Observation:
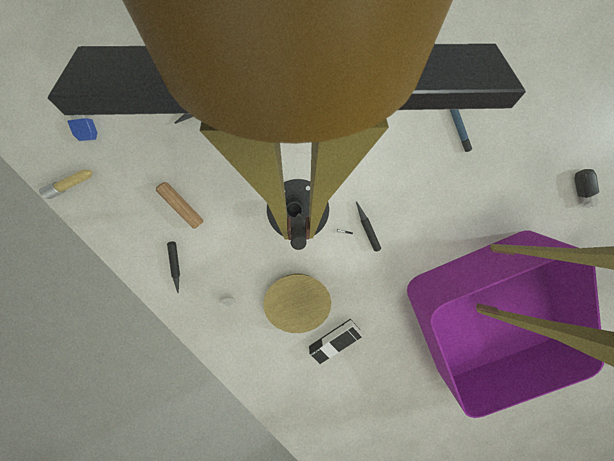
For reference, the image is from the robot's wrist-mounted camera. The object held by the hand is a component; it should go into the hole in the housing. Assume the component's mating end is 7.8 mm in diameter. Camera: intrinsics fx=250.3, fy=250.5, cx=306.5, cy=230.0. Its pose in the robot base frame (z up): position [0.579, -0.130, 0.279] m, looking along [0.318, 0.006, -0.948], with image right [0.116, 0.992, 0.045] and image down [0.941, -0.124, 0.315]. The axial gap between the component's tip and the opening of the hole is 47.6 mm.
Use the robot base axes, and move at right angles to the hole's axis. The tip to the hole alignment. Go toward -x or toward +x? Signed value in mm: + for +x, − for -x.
7.6
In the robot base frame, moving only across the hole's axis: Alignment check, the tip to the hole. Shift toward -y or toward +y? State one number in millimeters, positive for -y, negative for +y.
4.9
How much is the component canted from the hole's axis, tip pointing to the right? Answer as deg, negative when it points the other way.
1
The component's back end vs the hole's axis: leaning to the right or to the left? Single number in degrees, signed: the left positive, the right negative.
1
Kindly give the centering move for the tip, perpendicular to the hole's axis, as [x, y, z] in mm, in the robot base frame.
[7.6, -4.9, 0.0]
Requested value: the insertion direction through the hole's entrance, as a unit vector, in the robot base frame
[0.00, 0.00, -1.00]
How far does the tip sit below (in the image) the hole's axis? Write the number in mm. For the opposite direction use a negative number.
-8.1
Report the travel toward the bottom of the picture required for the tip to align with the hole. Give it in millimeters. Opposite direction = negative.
8.1
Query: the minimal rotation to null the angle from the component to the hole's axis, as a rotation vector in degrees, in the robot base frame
[-1, 0, 0]
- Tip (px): x=298, y=214
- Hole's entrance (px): x=294, y=210
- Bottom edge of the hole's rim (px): x=294, y=217
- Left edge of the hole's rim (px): x=287, y=210
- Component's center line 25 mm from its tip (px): x=298, y=222
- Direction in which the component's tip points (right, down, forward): [-0.03, -0.31, 0.95]
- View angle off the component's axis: 15 degrees
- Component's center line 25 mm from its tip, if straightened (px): x=299, y=222
